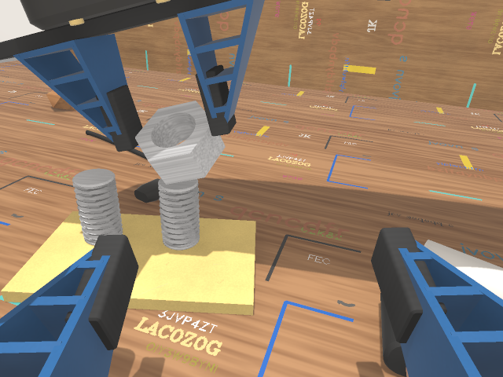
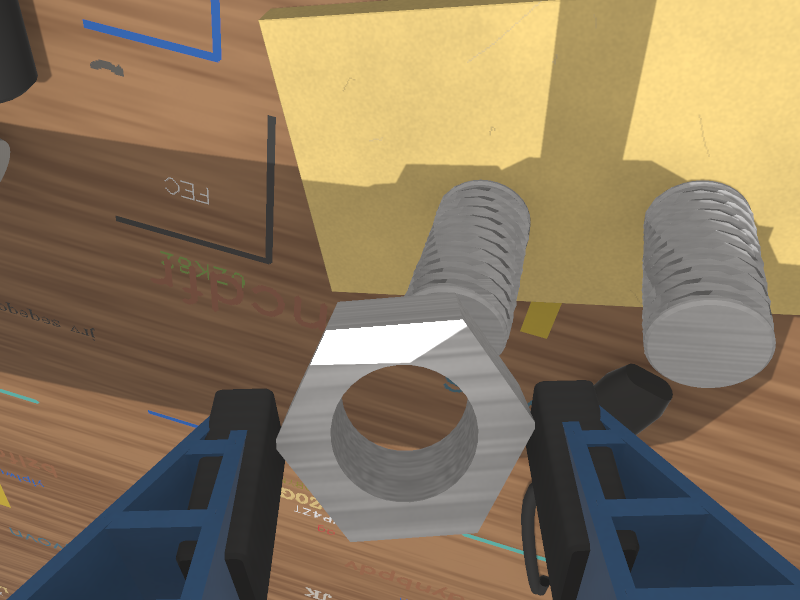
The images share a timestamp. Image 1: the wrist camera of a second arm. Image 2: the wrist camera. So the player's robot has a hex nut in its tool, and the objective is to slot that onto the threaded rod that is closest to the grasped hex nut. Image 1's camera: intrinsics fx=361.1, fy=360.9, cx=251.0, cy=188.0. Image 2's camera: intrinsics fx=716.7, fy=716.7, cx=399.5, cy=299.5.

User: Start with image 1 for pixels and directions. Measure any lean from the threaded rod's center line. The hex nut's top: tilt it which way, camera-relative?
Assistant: Away from the camera.

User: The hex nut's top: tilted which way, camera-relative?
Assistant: Toward the camera.

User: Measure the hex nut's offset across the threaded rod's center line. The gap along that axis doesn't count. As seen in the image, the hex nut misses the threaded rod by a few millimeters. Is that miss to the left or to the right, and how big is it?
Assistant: To the right, 5.3 mm

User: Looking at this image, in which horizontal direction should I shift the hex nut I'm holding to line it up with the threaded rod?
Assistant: To the left.

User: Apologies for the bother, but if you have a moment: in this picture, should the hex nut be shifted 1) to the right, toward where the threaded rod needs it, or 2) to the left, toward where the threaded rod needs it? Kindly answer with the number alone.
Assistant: 2

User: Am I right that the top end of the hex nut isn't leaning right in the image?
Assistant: Yes

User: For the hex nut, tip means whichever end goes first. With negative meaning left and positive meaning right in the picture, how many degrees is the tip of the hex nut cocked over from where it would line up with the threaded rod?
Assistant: 21°
